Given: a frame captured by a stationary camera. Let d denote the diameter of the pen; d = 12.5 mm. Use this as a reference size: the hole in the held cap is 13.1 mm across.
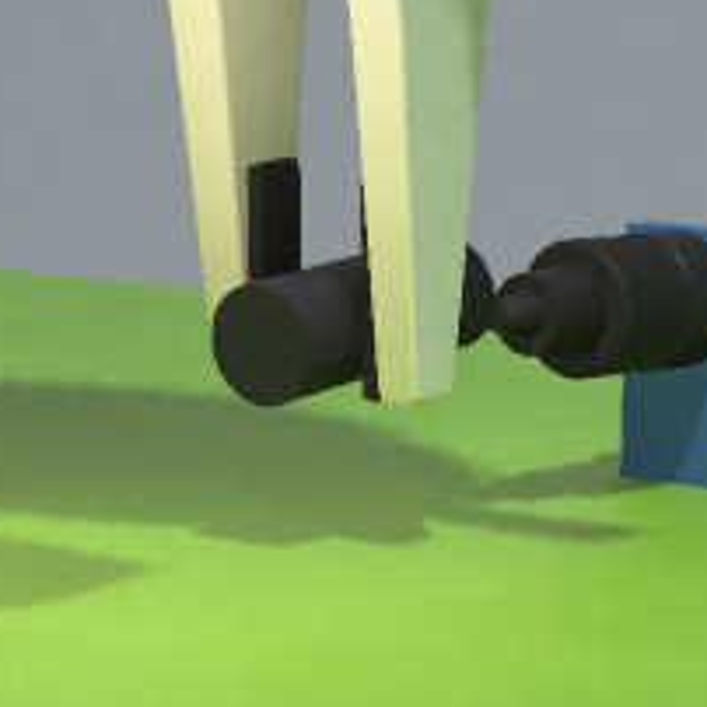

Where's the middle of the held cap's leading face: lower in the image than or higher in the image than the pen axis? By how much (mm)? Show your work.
Leading end at (449, 290), pen at (493, 318)
Gap along the axis ≈ 4.2 mm
Pushed straight on, it lands at (469, 289)
Its miss has a component of 31.3 px up in the image
Scale that way ≈ 7.53 px/mm
Offset = 31.3 / 7.53 = 4.2 mm
=> 4.2 mm higher

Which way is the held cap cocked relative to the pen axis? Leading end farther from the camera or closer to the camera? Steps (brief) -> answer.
If it were straight, the held cap would be seen about 40° from end-on
It's seen about 38° from end-on
Its rear end leans 40 - 38 = 2° closer to the camera, so its leading end points farther from the camera
=> farther

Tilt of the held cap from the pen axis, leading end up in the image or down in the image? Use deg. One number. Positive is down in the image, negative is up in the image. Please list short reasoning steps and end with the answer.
Leading end at (449, 290)
30 mm back along its center line: (306, 332)
If it were straight, that would be at (294, 305)
The difference has a component of 28.1 px down in the image
At about 8.03 px/mm, that's 28.1 / 8.03 = 3.5 mm
Its rear end leans asin(3.5 / 30) = 7° that way, so its leading end points up in the image
=> -7

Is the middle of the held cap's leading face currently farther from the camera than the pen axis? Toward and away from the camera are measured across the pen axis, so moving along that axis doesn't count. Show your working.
Leading end at (449, 290), pen at (493, 318)
Gap along the axis ≈ 4.2 mm
Pushed straight on, it lands at (469, 289)
Its miss has a component of 20.8 px farther from the camera
Scale that way ≈ 5.81 px/mm
Offset = 20.8 / 5.81 = 3.6 mm
=> yes

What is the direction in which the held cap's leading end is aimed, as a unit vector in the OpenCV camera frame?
[0.48, -0.26, 0.84]

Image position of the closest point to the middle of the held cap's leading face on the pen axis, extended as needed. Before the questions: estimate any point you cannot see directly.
(473, 320)
